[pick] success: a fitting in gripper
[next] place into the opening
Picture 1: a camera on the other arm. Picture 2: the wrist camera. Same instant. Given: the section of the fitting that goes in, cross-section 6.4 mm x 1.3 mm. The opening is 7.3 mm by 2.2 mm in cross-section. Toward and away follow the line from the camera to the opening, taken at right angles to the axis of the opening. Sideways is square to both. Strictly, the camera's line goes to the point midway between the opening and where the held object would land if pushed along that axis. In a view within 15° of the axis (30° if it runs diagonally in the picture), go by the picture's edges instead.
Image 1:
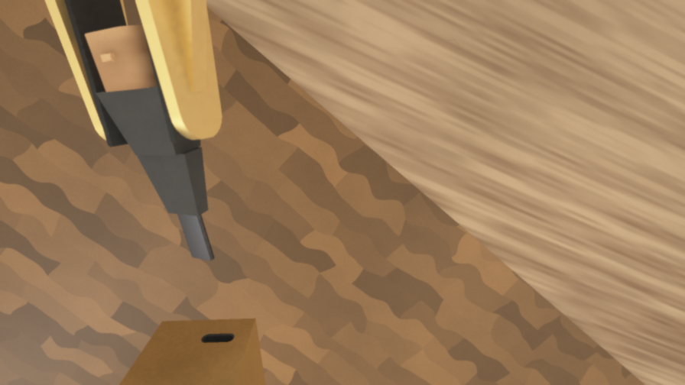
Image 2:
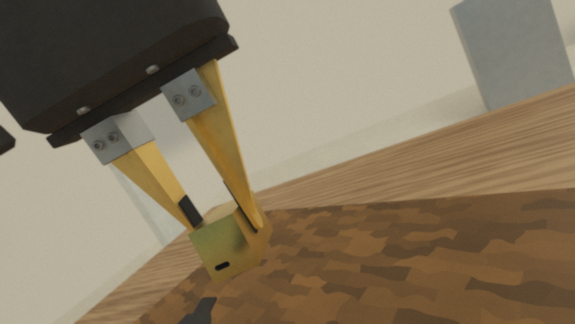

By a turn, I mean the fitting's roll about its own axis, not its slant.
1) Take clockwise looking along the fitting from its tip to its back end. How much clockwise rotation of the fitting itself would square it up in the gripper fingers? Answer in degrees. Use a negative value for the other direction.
0
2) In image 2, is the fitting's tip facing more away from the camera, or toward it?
Away
